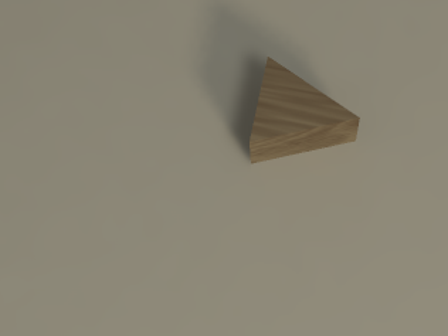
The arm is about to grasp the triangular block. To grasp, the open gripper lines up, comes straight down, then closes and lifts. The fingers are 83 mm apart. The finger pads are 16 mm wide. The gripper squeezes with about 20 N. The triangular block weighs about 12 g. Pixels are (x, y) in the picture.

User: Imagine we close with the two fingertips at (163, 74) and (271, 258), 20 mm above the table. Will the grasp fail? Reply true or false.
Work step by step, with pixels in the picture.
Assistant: Way in: clear.
Between the pads: nothing. They close 6 mm to the side of it.
Answer: true
